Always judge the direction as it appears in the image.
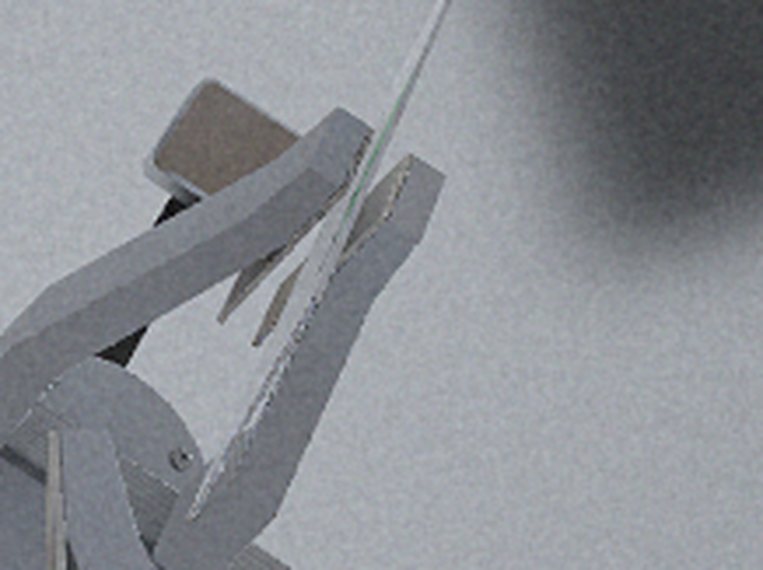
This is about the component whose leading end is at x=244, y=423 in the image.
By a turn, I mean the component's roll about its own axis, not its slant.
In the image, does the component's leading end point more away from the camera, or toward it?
Toward

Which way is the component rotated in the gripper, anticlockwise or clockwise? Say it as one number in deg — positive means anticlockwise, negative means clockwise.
11
